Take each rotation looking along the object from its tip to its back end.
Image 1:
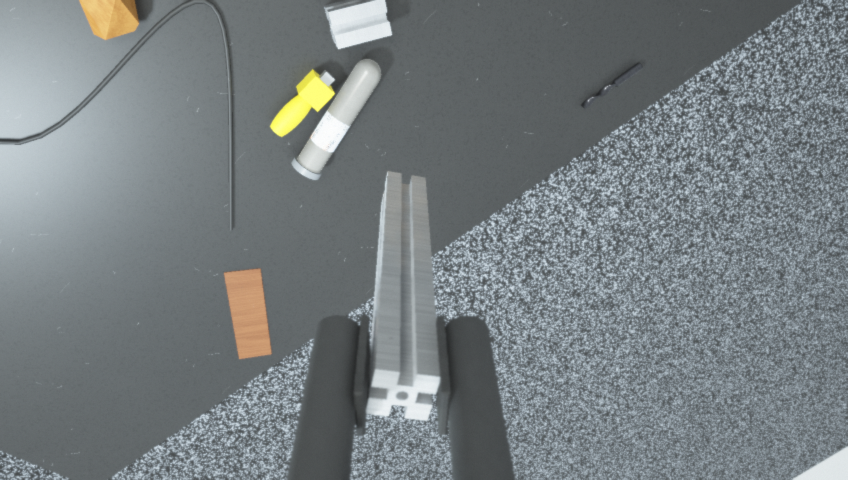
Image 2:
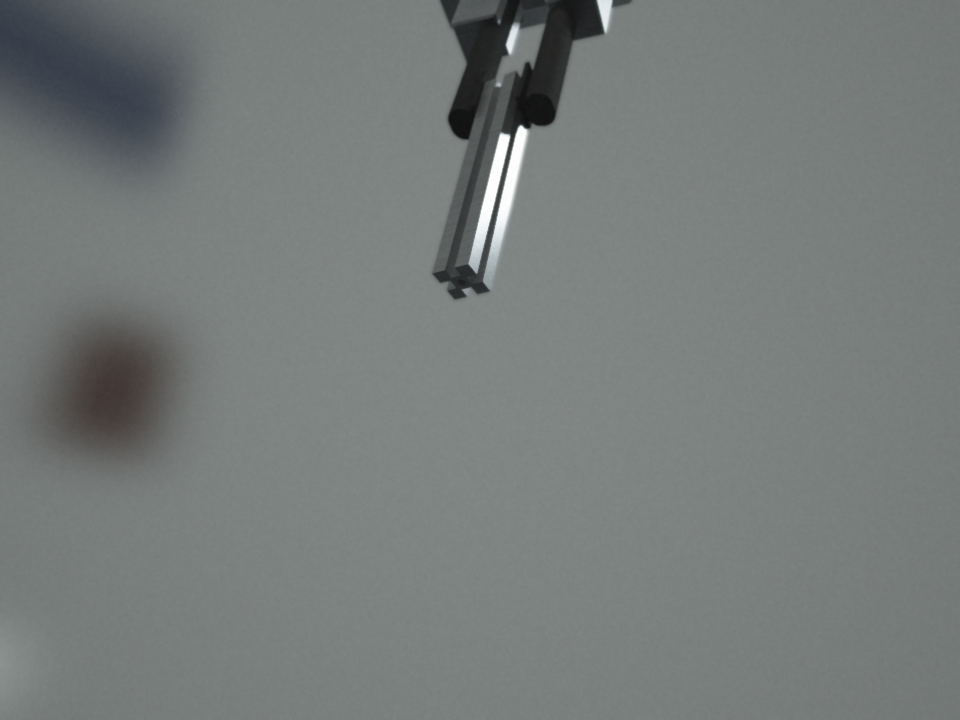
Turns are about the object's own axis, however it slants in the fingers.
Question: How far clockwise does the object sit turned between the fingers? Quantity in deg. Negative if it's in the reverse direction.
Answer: -10
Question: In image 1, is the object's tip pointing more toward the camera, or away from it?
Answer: Away
